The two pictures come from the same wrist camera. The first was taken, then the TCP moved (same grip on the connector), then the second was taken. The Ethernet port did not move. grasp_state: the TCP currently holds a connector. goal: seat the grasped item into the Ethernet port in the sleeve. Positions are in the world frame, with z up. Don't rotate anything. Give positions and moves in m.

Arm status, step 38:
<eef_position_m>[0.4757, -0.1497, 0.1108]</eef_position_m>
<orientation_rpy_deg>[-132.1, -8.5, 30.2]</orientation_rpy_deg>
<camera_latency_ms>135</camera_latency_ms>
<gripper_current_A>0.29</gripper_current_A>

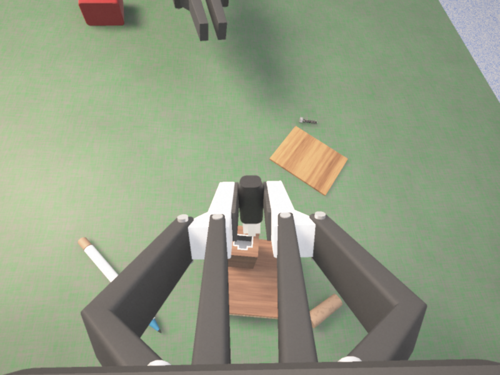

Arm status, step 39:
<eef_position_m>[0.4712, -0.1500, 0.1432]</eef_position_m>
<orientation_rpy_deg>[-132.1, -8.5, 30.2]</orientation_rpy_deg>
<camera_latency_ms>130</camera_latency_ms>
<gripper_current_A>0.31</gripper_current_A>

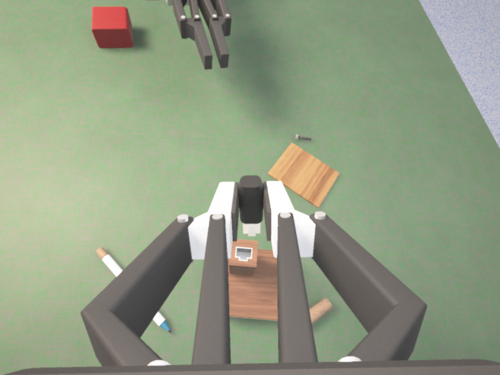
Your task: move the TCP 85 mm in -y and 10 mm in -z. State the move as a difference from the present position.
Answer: [0.0000, -0.0850, -0.0100]
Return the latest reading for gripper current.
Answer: 0.31 A
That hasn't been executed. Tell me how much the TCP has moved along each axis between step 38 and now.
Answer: [-0.0045, -0.0003, 0.0324]
